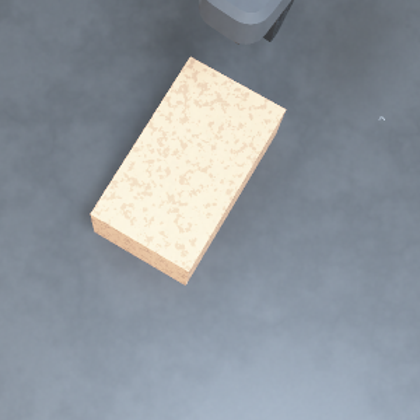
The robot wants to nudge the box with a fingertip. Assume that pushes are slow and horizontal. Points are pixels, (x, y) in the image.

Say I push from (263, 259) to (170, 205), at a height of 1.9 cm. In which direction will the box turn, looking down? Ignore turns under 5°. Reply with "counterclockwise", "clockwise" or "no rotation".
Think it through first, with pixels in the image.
In the image, it goes mostly left.
The center of mass is at (187, 172).
The push's line passes below the center of mass.
Pushing left, below the center of mass, turns it clockwise.
Answer: clockwise
